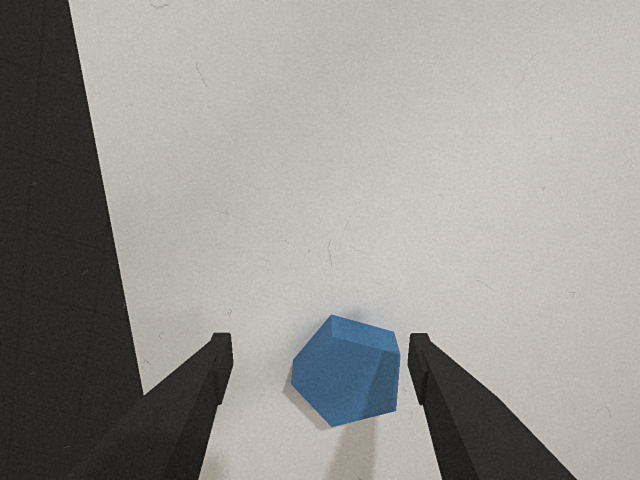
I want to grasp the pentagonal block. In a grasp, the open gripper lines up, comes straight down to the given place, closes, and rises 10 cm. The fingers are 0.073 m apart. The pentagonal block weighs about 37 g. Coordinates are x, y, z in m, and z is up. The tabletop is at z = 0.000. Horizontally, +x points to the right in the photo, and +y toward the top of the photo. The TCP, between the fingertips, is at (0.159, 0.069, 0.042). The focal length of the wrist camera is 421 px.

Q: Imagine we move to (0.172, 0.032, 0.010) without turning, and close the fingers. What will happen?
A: It's held firmly, and lifts cleanly.

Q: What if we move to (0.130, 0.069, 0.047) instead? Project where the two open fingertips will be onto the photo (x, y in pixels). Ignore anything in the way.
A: (158, 355) and (339, 355)
